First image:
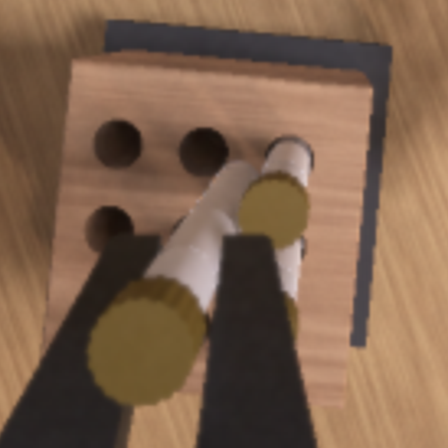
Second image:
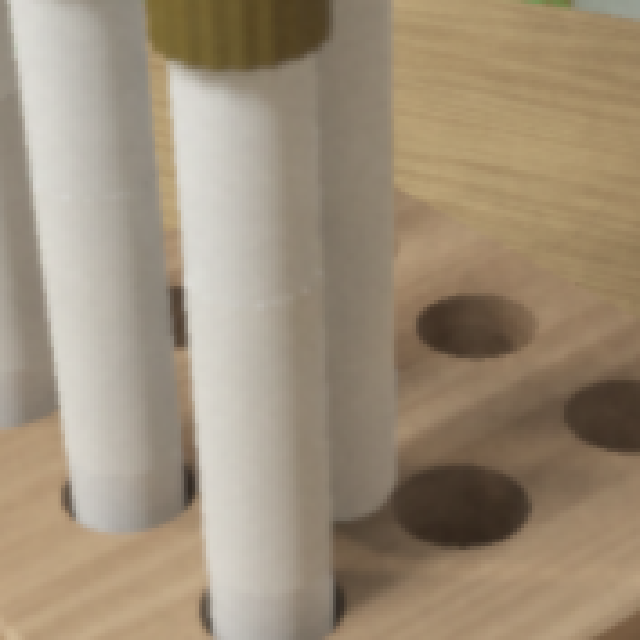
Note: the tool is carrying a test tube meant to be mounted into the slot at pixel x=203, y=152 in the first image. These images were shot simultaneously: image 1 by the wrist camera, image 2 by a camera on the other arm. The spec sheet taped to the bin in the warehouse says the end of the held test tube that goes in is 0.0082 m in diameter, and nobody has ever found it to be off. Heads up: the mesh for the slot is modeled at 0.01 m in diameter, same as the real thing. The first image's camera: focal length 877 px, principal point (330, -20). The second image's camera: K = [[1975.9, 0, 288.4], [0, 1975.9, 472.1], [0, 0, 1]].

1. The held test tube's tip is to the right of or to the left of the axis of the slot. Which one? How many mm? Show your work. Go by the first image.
Tip at (238, 180), slot at (203, 152)
Gap along the axis ≈ 2.7 mm
Pushed straight in, it lands at (239, 178)
Its miss has a component of 36.4 px to the right
Scale that way ≈ 5.04 px/mm
Offset = 36.4 / 5.04 = 7.2 mm
=> right, 7.2 mm
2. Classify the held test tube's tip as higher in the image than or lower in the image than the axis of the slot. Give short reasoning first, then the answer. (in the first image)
Tip at (238, 180), slot at (203, 152)
Gap along the axis ≈ 2.7 mm
Pushed straight in, it lands at (239, 178)
Its miss has a component of 26.2 px toward the bottom of the picture
Scale that way ≈ 5.08 px/mm
Offset = 26.2 / 5.08 = 5.2 mm
=> lower
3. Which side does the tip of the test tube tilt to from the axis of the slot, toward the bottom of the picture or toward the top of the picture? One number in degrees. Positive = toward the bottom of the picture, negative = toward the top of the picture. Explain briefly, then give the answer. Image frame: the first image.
Tip at (238, 180)
50 mm back along its center line: (200, 247)
If it were straight, that would be at (200, 247)
The difference has a component of 0.0 px toward the top of the picture
At about 7.31 px/mm, that's 0.0 / 7.31 = 0.0 mm
Its back end leans asin(0.0 / 50) = 0° that way
=> 0
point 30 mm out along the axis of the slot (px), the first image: (177, 179)
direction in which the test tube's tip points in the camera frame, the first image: [0.00, 0.04, 1.00]
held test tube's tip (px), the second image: (337, 489)
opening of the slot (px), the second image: (461, 505)
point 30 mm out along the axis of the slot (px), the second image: (467, 123)
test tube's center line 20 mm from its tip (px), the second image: (330, 240)
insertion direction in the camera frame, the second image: [0.04, 0.81, 0.59]
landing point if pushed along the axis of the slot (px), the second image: (338, 519)
